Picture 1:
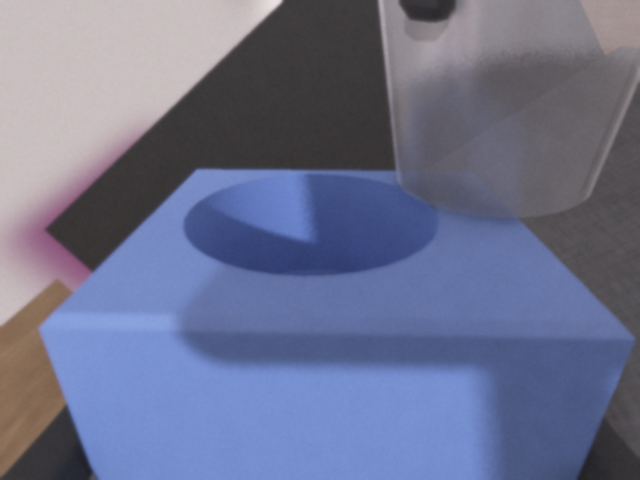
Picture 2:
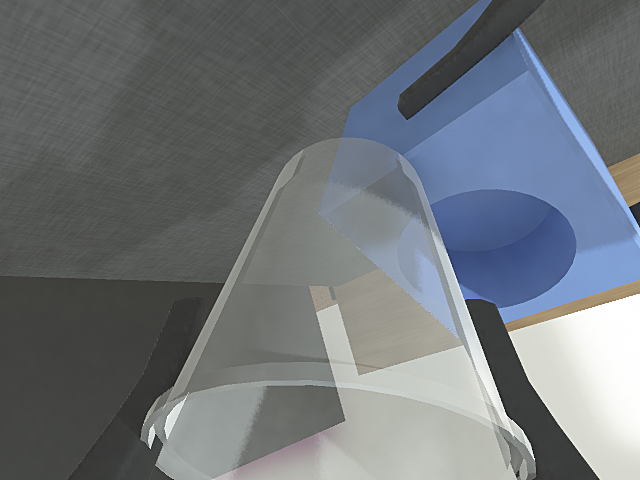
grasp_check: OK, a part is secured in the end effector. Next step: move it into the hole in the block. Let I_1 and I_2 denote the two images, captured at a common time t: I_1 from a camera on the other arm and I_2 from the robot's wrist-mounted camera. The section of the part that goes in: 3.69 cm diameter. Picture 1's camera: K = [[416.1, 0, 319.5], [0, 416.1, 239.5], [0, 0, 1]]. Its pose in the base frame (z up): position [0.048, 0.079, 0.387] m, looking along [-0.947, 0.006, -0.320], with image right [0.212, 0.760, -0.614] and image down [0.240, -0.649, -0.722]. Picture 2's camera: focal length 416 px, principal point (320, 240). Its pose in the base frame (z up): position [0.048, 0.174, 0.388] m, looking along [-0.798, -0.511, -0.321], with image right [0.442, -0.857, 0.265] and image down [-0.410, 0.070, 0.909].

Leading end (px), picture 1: (487, 175)
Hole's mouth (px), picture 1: (311, 211)
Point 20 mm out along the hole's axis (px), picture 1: (310, 93)
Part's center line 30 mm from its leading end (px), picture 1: (510, 8)
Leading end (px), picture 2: (348, 203)
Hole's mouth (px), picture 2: (481, 257)
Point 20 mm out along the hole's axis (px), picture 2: (488, 318)
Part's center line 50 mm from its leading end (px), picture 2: (336, 394)
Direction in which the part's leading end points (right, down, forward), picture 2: [0.09, -0.68, 0.73]
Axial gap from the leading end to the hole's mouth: 2 mm
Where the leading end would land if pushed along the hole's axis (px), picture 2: (349, 198)
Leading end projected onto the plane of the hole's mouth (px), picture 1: (486, 185)

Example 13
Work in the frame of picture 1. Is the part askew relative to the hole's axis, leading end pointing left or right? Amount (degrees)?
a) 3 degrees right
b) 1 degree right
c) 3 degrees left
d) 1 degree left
a

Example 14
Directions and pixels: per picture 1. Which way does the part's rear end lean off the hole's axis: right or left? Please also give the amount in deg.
Left, 3 degrees

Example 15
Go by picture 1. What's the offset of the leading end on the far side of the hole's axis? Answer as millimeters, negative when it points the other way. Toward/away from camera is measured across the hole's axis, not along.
21

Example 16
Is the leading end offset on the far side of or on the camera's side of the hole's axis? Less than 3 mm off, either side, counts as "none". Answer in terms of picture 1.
Far side

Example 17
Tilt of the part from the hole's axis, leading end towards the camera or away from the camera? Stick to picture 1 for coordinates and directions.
Away

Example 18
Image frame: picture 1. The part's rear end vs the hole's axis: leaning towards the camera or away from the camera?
Towards

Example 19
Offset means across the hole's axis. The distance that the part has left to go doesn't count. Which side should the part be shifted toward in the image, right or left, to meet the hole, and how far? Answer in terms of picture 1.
Left, 32 mm

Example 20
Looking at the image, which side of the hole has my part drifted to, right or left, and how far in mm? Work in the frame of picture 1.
Right, 32 mm

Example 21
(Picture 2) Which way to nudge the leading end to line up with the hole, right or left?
Right

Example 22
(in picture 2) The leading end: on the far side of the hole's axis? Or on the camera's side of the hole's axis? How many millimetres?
Camera's side, 18 mm
